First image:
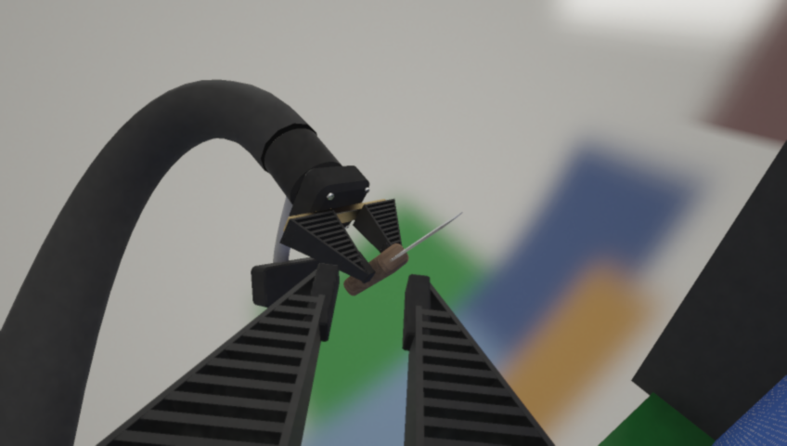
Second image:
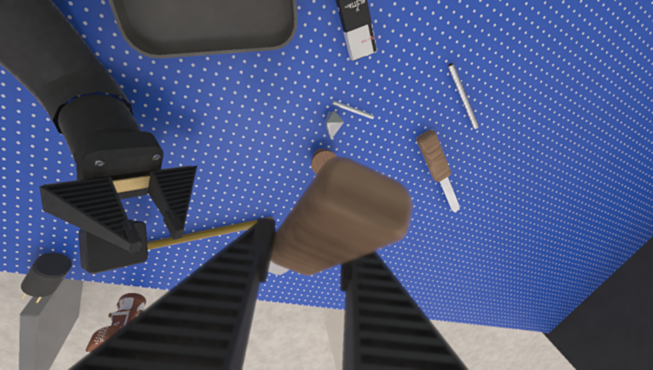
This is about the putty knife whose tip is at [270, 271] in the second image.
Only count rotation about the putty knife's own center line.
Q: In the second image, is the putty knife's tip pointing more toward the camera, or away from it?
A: away
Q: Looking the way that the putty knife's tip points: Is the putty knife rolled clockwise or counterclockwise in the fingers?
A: clockwise
